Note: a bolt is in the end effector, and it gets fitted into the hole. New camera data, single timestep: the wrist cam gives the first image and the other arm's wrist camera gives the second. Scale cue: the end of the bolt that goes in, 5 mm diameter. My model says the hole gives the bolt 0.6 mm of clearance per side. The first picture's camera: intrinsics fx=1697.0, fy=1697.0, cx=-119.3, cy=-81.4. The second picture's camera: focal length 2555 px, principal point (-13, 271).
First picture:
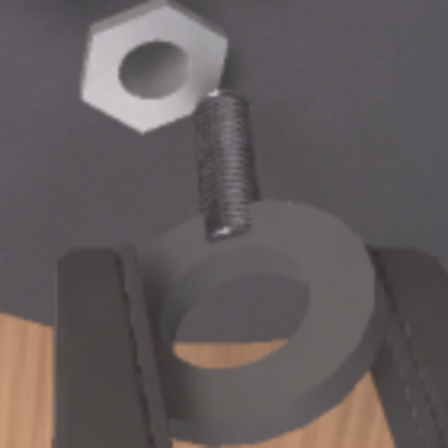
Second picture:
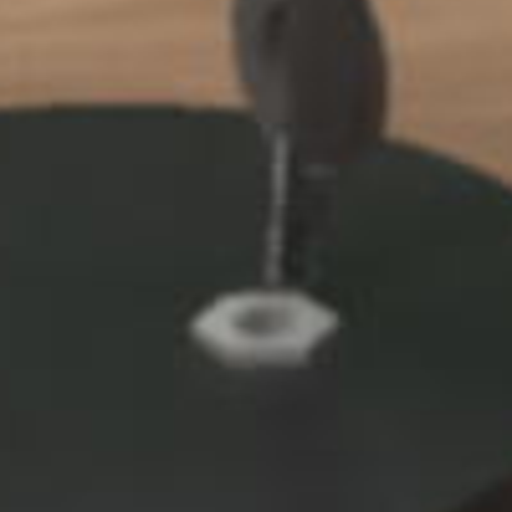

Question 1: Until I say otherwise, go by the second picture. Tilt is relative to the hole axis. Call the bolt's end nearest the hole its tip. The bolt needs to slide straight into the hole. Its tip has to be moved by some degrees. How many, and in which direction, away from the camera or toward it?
8 degrees, toward the camera.

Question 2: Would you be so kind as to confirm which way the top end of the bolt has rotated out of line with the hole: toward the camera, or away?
Toward

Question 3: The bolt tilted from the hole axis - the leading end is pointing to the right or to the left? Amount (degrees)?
left, 4°

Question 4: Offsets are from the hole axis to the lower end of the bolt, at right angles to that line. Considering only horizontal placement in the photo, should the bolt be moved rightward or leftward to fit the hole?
It should be moved leftward.

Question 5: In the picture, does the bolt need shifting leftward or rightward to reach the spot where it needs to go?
It needs shifting leftward.

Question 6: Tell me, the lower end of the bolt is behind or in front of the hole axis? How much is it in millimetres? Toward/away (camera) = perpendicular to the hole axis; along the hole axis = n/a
behind, 6.3 mm

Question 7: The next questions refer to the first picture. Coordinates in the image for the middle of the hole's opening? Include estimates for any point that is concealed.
(154, 70)

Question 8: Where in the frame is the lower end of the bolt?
(222, 110)

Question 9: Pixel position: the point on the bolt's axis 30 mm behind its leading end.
(247, 387)

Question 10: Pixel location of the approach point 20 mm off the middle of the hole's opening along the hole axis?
(202, 229)

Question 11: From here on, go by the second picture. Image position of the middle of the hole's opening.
(265, 321)

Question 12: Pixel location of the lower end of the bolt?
(292, 279)

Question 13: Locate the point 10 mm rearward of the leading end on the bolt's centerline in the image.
(299, 189)

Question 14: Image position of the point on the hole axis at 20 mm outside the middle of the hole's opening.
(261, 120)

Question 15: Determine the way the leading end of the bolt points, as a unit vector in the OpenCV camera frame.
[0.00, 0.83, 0.55]

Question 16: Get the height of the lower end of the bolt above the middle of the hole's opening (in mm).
1.3 mm

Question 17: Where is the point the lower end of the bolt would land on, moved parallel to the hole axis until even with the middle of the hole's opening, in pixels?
(292, 291)

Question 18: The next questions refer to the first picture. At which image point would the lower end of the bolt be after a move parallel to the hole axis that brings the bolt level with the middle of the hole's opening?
(219, 101)

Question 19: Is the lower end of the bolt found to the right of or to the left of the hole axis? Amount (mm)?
right, 4.4 mm

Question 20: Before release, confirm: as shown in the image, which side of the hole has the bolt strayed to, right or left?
Right

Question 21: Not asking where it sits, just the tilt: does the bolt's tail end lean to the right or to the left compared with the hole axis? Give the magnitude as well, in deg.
left, 9°

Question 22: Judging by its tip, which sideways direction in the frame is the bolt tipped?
Right
